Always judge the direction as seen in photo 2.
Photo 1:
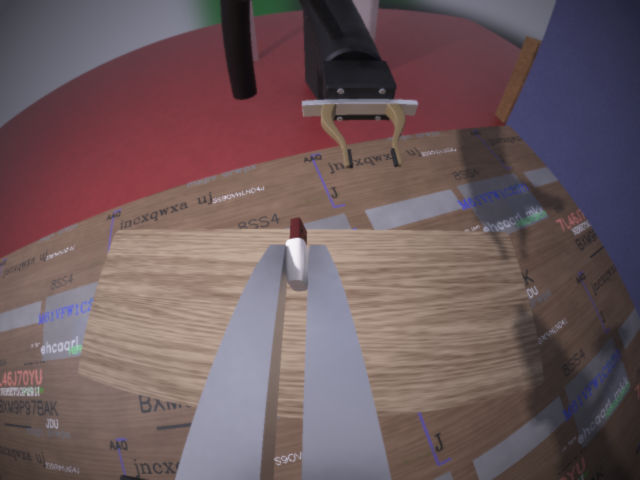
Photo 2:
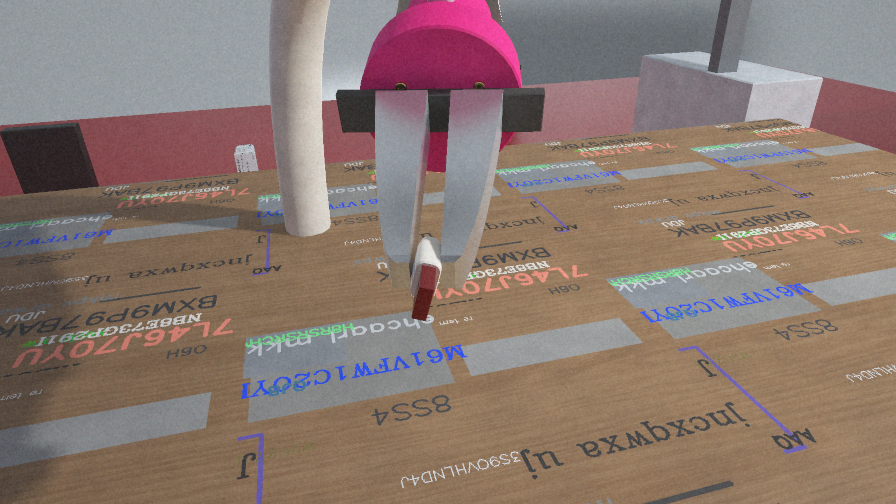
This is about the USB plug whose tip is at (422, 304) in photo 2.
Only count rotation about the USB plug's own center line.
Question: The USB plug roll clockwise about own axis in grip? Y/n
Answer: yes
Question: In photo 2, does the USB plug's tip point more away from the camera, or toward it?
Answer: toward
